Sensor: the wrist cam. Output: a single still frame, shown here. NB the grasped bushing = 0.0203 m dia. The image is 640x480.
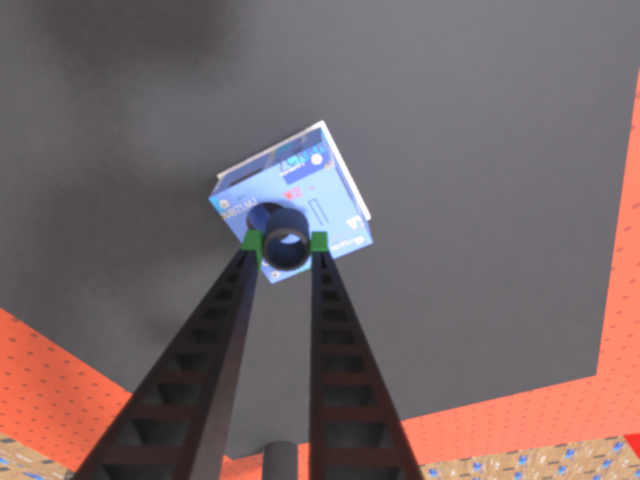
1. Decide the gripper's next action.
Swing the grasped bushing's rear end 7° away from the camera, pivoting on its leading end. Move the grasped bushing 9.0 mm left and 6.2 mm away from the camera. Then slide it straight in.
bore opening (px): (269, 223)
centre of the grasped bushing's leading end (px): (287, 227)
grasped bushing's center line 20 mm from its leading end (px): (286, 247)
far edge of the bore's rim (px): (266, 242)
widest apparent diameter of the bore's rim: 48 px
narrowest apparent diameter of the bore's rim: 40 px
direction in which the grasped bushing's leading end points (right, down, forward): [-0.04, -0.44, 0.90]
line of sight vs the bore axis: 31°
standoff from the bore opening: 11.5 mm
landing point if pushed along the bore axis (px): (289, 215)
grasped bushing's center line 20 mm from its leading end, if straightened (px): (284, 252)
